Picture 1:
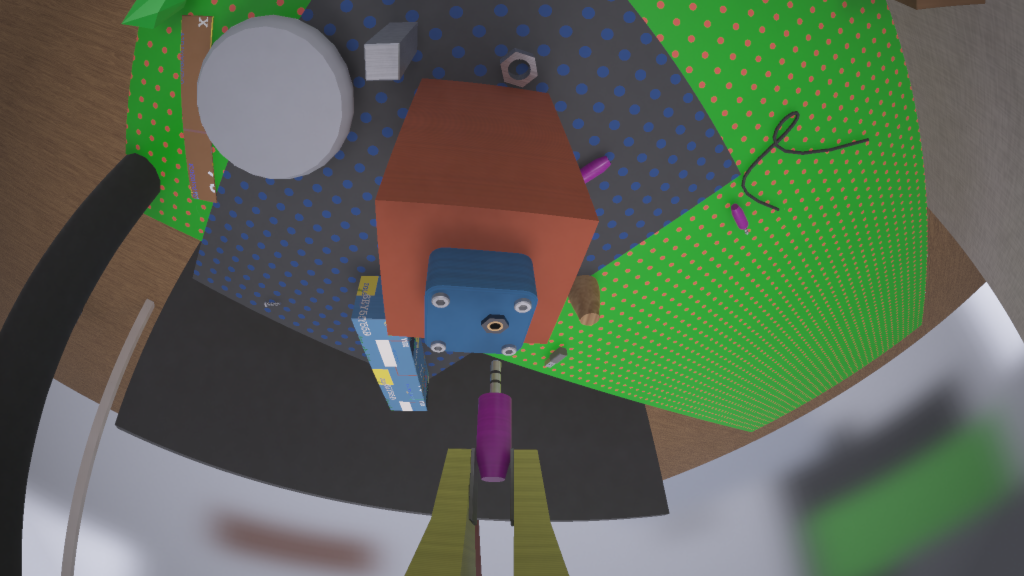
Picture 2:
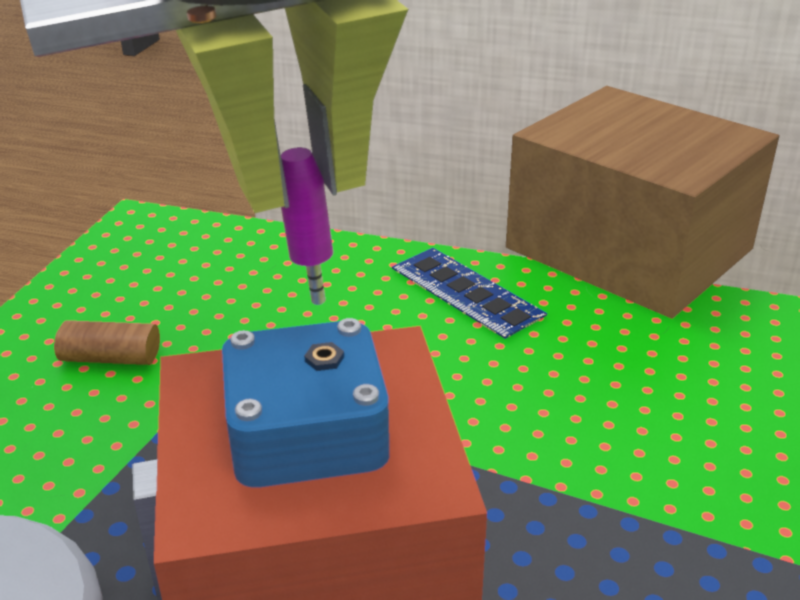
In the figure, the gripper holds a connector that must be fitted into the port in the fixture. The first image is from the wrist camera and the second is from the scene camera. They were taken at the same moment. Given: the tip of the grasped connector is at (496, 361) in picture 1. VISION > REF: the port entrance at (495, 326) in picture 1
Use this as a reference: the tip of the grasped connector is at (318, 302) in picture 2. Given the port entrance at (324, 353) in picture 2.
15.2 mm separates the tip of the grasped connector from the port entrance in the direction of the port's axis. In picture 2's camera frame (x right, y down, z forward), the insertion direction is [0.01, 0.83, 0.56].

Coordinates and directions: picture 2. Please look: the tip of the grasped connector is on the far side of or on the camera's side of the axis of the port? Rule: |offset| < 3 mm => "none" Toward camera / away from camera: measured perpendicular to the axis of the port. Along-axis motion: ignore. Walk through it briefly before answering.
Picture 2: tip at (318, 302), port at (324, 353)
Picture 1: tip at (496, 361), port at (495, 326)
Let g be the gap along the axis, d the offset away from picture 2's camera, and s the offset to the right in picture 2
s ≈ -0.5 mm
In picture 2 it looks 12.5 mm out along the axis: 0.8 g + 0.61 d = 12.5
In picture 1 it looks 11.8 mm out along the axis: 0.81 g - 0.57 d + 0.15 s = 11.8
Solving: g = 15.1 mm, d = 0.7 mm
=> none
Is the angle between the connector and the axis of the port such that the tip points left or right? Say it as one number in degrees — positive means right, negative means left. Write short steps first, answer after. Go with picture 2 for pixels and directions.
Tip at (318, 302)
30 mm back along its center line: (302, 194)
If it were straight, that would be at (310, 191)
The difference has a component of 8.9 px left
At about 4.47 px/mm, that's 8.9 / 4.47 = 2.0 mm
Its rear end leans asin(2.0 / 30) = 4° that way, so its tip points right
=> 4
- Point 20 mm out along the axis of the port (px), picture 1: (497, 375)
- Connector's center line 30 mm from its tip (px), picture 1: (493, 447)
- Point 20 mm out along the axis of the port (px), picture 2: (319, 286)
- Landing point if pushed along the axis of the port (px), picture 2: (322, 351)
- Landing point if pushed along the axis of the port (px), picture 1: (494, 325)
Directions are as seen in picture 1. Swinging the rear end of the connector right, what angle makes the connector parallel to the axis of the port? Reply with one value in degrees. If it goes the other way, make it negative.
4
